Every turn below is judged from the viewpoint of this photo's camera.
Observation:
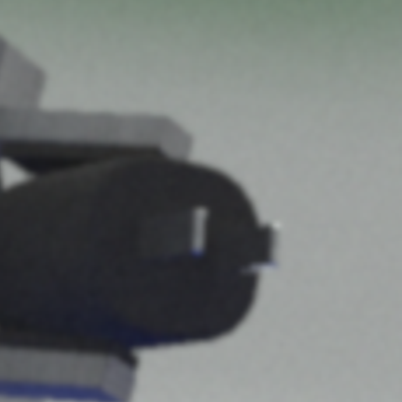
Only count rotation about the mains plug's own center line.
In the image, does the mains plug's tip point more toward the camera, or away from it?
toward
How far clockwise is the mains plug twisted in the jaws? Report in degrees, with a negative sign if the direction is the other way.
-11.2
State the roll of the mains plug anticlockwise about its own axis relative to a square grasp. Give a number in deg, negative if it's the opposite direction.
11.2
